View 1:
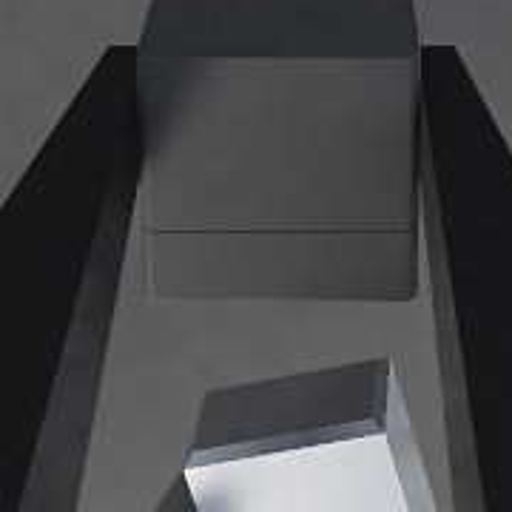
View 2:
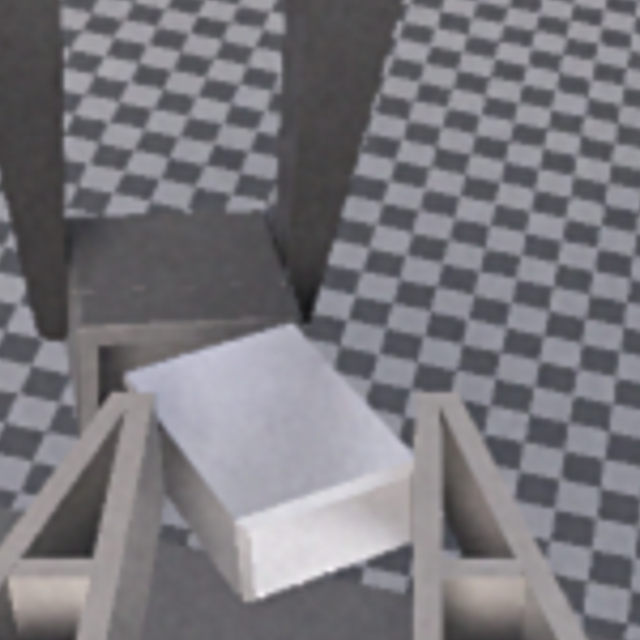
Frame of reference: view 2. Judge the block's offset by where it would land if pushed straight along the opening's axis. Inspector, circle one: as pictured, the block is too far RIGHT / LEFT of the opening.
Right
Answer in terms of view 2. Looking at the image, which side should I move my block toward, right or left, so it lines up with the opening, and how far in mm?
Left, 2.1 mm
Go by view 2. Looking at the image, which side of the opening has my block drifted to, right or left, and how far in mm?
Right, 2.1 mm
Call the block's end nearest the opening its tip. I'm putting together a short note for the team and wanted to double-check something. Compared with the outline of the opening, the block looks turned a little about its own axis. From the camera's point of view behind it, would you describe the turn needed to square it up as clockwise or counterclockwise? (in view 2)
Clockwise
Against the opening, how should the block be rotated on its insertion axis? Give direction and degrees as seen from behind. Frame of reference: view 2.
Clockwise 5°
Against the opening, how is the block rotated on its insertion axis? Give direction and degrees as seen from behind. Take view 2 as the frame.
Anticlockwise 5°
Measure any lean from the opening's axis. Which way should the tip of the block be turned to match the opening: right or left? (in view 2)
Right
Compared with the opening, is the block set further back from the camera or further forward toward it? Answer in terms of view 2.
Further forward
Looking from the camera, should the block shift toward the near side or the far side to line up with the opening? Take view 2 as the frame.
Far side
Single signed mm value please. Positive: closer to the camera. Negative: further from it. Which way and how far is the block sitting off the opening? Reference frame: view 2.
7.3
